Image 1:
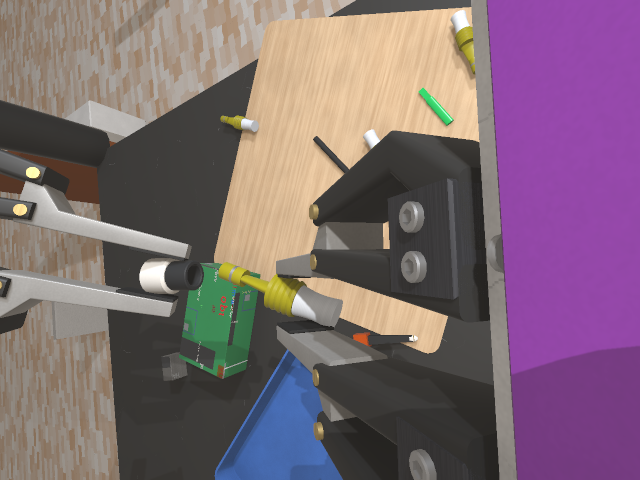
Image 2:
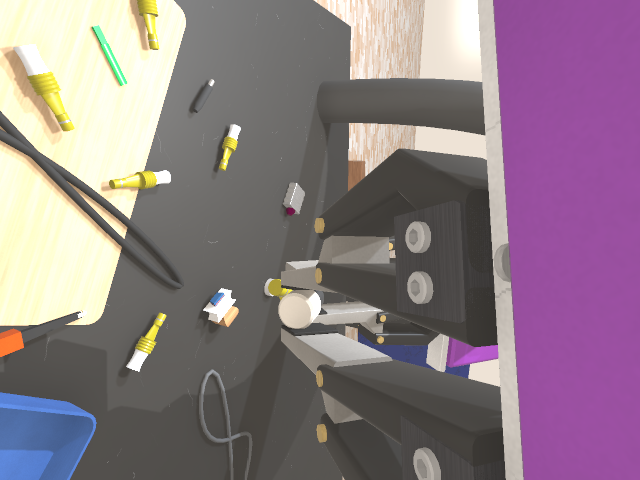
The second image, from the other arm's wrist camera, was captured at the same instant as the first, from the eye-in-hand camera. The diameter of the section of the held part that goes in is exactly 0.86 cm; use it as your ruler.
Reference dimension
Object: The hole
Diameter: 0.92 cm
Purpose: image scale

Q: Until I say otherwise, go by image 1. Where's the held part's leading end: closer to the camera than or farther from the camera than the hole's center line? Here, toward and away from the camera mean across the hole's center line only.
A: farther
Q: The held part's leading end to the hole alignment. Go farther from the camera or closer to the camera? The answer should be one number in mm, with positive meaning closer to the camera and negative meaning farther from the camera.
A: 19
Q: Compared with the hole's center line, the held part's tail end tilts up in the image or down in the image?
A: down
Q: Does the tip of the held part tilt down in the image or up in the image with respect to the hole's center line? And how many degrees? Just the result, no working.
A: 20° up
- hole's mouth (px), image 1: (195, 275)
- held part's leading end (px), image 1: (223, 270)
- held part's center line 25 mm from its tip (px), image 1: (267, 287)
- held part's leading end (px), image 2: (275, 287)
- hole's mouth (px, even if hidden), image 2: (311, 296)
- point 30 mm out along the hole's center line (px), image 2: (326, 282)
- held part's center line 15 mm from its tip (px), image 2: (285, 289)
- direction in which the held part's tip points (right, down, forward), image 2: [-0.22, -0.23, -0.95]
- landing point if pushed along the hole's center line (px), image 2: (274, 287)
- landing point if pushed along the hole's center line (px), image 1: (221, 270)
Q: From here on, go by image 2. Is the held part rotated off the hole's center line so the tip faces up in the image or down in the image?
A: up
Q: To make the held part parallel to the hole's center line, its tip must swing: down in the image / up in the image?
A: down
